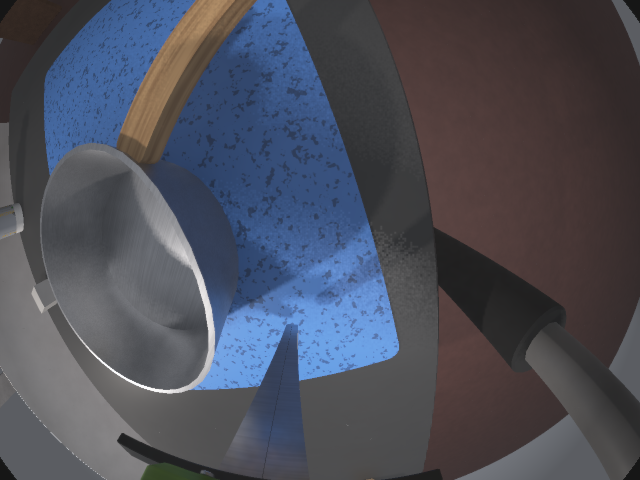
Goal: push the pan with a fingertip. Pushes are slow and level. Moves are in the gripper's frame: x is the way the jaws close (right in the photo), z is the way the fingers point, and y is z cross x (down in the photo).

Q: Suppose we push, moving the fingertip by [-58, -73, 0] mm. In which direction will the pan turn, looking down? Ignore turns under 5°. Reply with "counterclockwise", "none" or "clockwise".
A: counterclockwise
